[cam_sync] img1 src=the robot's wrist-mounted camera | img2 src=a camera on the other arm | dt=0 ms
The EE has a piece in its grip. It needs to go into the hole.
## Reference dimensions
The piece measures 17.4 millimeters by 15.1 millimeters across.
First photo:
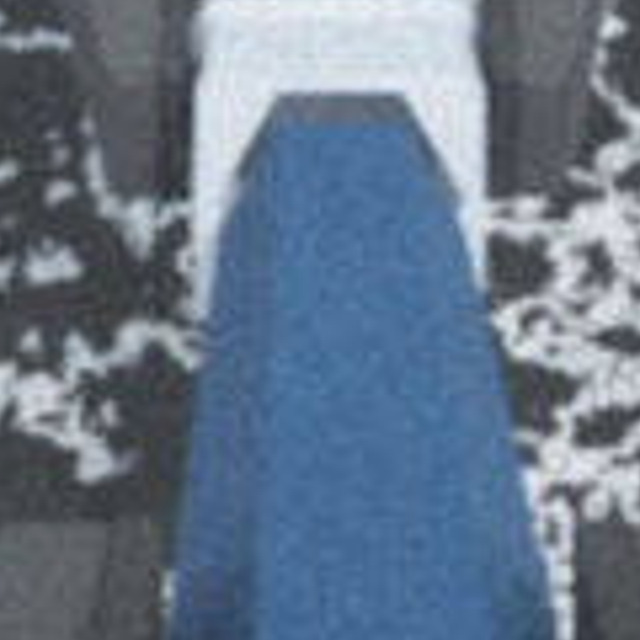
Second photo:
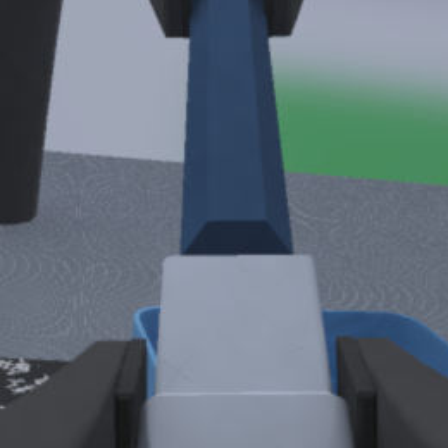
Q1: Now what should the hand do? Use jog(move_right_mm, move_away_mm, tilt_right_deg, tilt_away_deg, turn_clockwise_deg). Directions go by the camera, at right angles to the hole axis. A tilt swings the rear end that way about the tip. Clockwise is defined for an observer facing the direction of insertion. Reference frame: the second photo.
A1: jog(0.0, 0.0, 0, 0, 0)
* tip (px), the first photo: x=342, y=230
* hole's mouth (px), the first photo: x=340, y=199
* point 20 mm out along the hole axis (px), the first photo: x=344, y=274
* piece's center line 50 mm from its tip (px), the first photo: x=355, y=485
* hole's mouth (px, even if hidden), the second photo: x=238, y=303
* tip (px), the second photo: x=236, y=258
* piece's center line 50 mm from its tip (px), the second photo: x=230, y=80
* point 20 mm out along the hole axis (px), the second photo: x=235, y=208
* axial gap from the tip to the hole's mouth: 9 mm
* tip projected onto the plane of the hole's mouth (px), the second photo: x=238, y=303
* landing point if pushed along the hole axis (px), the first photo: x=340, y=199
